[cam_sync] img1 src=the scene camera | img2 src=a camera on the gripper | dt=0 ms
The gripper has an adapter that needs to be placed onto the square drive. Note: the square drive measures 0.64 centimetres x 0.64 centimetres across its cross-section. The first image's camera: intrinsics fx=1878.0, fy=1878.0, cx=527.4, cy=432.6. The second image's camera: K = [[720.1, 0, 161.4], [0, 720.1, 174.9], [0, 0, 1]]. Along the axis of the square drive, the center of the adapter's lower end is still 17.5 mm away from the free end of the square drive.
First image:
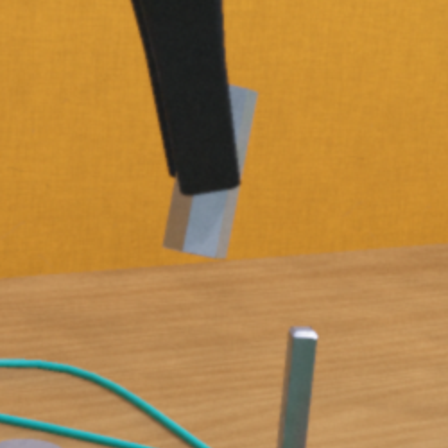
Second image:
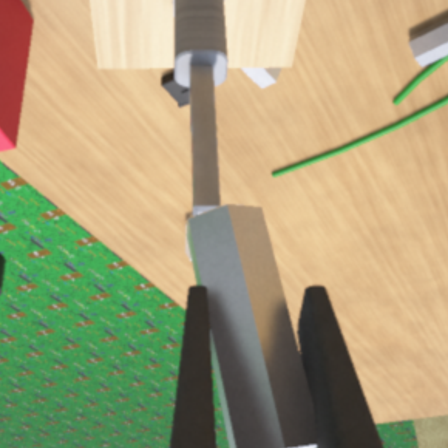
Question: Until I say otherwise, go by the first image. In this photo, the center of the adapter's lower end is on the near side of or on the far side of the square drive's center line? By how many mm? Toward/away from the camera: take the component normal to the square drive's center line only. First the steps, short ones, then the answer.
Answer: The first image: leading end at [194, 253], square drive at [303, 329]
The second image: leading end at [223, 220], square drive at [206, 217]
Let g be the gap along the axis, d the offset away from the first image's camera, and s the offset to the right in the first image
s ≈ -28.2 mm
In the first image it looks 15.4 mm out along the axis: 0.96 g + 0.27 d + 0.01 s = 15.4
In the second image it looks 2.9 mm across the axis (right is positive): 0.97 d - 0.26 s = 2.9
Solving: g = 17.6 mm, d = -4.6 mm
Answer: near side, 4.6 mm
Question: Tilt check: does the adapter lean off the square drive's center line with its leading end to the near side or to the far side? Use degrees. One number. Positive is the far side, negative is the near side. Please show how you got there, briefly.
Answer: If it were straight, the adapter would be seen about 76° from end-on
It's seen about 88° from end-on
Its back end leans 88 - 76 = 12° to the far side, so its leading end points to the near side
Answer: -12
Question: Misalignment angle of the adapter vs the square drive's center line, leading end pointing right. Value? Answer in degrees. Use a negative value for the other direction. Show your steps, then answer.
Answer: Leading end at [194, 253]
10 mm back along its center line: [201, 212]
If it were straight, that would be at [197, 213]
The difference has a component of 4.1 px right
At about 4.21 px/mm, that's 4.1 / 4.21 = 1.0 mm
Its back end leans asin(1.0 / 10) = 6° that way, so its leading end points left
Answer: -6
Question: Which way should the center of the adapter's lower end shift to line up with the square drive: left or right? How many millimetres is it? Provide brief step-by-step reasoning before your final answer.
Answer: Leading end at [194, 253], square drive at [303, 329]
Gap along the axis ≈ 17.5 mm
Pushed straight on, it lands at [188, 322]
Its miss has a component of 115.3 px left
Scale that way ≈ 4.08 px/mm
Offset = 115.3 / 4.08 = 28.3 mm
Answer: right, 28.3 mm
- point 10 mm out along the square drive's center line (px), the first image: [307, 290]
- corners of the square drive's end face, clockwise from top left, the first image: [291, 326], [311, 326], [315, 332], [295, 331]
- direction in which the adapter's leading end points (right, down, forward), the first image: [-0.21, 0.97, 0.10]
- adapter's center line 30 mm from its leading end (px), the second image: [260, 383]
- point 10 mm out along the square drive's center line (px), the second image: [208, 255]
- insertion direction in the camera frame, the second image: [0.00, -0.83, 0.56]
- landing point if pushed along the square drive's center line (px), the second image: [218, 143]
